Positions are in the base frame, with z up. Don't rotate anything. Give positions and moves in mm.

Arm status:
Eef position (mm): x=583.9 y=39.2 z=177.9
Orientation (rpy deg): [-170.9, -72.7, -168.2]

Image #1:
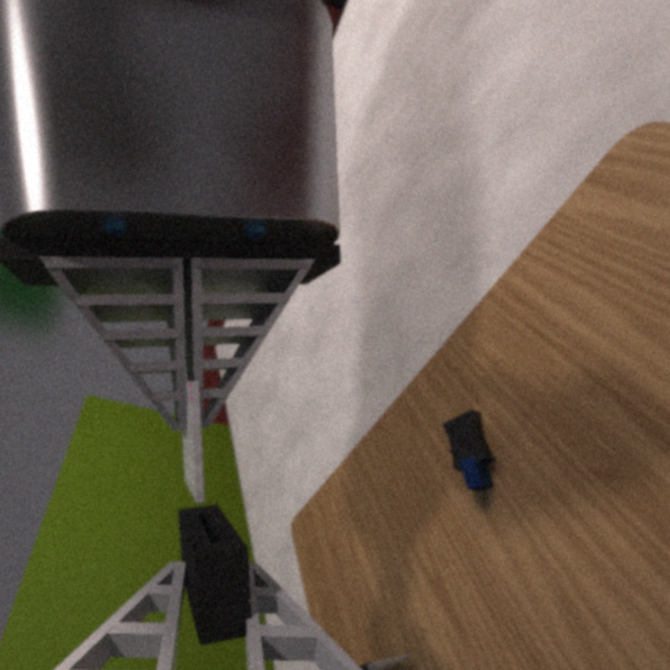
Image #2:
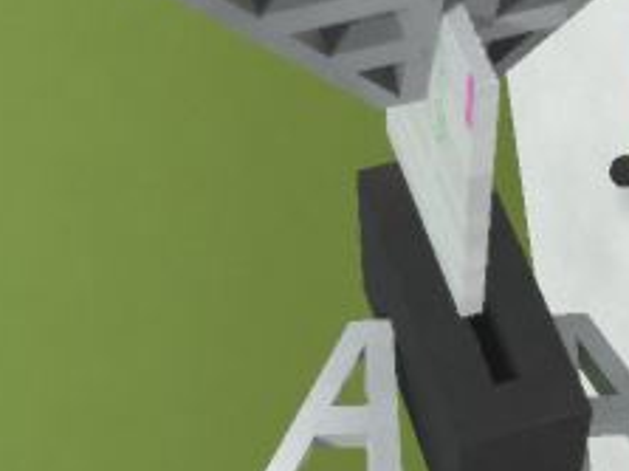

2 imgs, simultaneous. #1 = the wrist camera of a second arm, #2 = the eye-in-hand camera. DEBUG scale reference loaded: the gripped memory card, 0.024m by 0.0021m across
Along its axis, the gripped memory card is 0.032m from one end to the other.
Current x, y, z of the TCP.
x=583.9 y=39.2 z=177.9
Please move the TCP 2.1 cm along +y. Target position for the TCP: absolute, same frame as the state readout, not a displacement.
x=583.9 y=60.2 z=177.9
